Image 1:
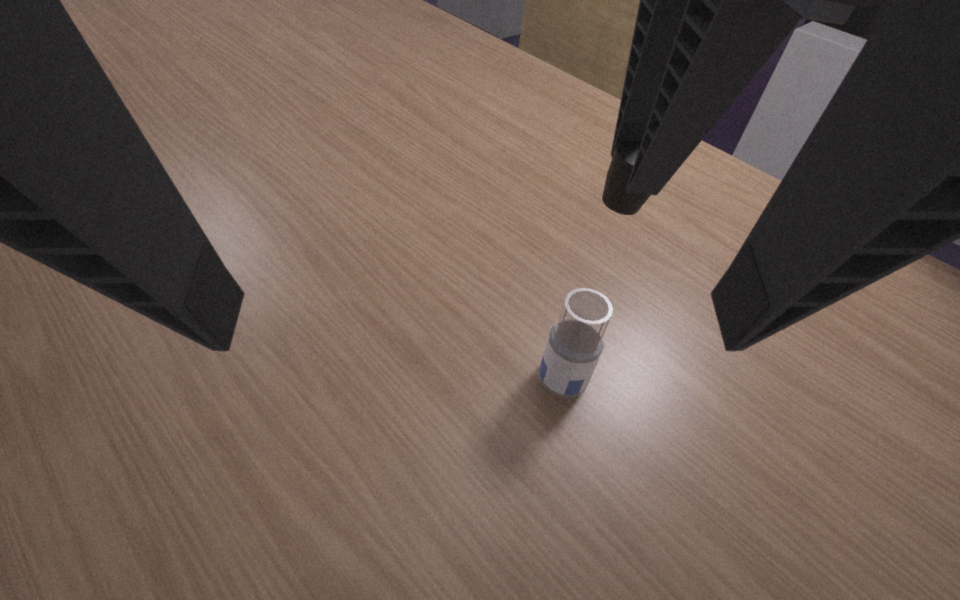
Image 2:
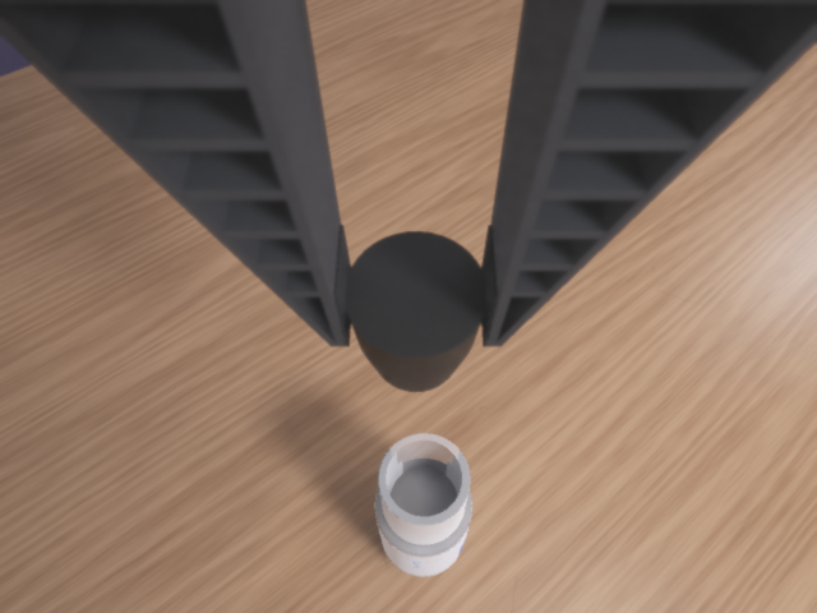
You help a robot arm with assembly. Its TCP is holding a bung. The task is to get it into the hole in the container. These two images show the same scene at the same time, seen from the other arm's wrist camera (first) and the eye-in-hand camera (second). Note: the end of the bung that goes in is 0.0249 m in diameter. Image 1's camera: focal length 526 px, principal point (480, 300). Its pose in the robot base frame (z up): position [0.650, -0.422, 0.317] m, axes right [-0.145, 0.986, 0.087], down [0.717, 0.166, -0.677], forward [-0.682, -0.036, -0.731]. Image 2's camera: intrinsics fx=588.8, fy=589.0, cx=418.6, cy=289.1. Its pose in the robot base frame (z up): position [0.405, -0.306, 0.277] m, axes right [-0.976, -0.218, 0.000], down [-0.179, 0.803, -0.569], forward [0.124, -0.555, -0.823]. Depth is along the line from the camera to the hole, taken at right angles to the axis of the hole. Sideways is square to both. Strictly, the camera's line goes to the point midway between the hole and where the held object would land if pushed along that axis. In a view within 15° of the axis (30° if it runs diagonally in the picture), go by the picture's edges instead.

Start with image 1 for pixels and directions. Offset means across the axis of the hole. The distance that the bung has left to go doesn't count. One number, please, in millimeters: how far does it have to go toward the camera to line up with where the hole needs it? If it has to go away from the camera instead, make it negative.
-3.7 mm
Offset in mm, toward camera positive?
3.7 mm
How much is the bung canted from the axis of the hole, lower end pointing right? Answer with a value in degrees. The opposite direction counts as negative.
-5
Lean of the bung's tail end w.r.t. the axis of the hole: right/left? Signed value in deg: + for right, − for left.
5
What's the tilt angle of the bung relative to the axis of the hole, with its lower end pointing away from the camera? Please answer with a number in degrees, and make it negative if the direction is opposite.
-3
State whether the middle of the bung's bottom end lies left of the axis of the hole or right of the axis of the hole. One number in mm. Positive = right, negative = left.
-2.2
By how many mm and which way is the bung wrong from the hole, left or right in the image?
2.2 mm left
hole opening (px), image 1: (588, 305)
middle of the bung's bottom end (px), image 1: (620, 203)
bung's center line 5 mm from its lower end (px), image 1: (624, 195)
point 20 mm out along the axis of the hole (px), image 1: (596, 283)
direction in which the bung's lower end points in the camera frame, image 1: [-0.19, 0.68, 0.71]
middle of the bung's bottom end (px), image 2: (416, 350)
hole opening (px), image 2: (424, 477)
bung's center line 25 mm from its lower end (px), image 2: (416, 298)
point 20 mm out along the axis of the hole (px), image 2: (424, 457)
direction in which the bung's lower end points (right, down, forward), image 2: [0.00, 0.48, 0.88]
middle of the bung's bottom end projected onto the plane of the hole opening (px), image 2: (417, 466)
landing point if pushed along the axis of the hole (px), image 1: (583, 308)
